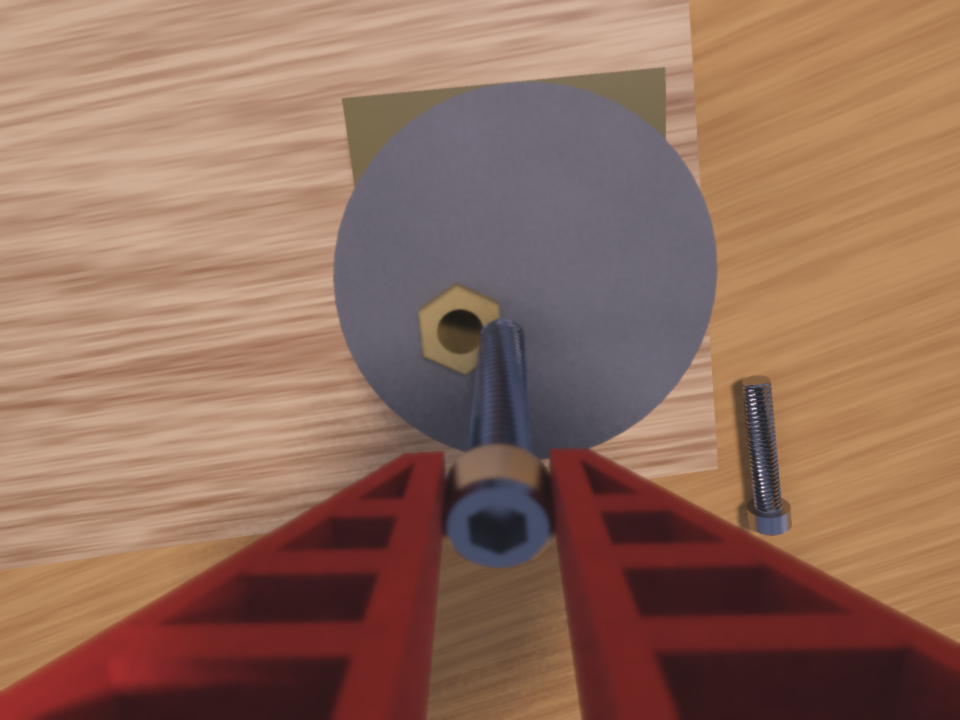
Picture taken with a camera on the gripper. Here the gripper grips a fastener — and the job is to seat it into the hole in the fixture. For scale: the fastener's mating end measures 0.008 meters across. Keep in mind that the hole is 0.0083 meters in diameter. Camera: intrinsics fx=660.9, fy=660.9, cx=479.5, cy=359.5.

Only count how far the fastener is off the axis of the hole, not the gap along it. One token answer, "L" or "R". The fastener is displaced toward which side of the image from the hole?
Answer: R
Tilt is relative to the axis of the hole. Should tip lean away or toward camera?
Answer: away
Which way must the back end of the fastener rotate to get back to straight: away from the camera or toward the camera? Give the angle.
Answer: Toward the camera, 8.3°
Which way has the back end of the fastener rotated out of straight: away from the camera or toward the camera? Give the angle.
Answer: Away from the camera, 8.3°
